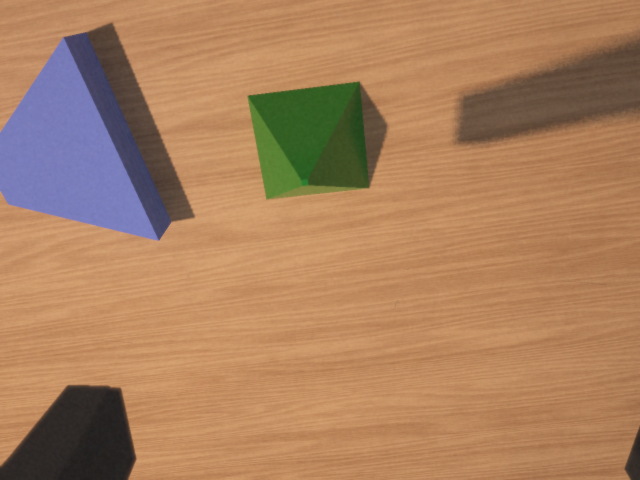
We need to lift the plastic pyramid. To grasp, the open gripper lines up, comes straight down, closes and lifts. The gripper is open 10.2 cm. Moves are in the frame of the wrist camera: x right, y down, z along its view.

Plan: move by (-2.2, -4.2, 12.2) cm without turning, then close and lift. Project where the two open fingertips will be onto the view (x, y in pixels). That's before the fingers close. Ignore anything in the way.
(179, 229) and (415, 231)

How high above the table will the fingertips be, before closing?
3.0 cm

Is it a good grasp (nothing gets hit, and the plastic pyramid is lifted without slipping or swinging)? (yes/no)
no
